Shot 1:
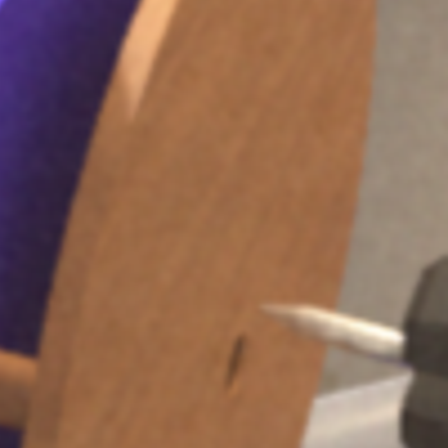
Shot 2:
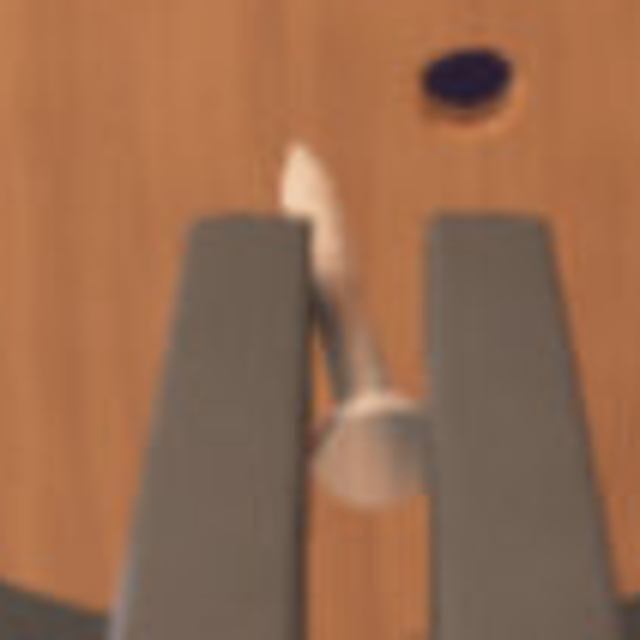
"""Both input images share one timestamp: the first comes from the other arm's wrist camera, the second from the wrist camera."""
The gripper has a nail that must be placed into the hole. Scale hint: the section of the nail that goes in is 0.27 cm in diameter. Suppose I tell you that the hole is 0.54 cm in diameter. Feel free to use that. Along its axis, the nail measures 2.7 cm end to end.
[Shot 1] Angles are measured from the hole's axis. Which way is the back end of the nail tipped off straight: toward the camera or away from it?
The back end is tipped away from the camera.

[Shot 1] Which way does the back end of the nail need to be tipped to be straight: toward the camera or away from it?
The back end needs to be tipped toward the camera.

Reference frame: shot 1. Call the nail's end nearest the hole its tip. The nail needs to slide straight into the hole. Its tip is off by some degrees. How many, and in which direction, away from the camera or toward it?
7 degrees, toward the camera.

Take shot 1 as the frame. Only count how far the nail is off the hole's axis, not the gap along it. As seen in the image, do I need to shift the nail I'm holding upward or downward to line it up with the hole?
downward

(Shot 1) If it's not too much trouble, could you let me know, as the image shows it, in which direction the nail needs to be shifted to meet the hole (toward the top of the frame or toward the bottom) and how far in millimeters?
Toward the bottom of the frame, 5 mm

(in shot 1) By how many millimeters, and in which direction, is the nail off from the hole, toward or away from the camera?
8 mm toward the camera

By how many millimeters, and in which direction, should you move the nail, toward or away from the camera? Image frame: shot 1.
8 mm away from the camera

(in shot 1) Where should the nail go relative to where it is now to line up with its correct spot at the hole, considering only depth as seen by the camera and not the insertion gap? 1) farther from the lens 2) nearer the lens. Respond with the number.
1

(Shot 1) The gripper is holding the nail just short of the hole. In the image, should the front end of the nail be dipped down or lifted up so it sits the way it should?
down

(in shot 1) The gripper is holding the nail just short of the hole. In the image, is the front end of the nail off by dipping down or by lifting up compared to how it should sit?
up
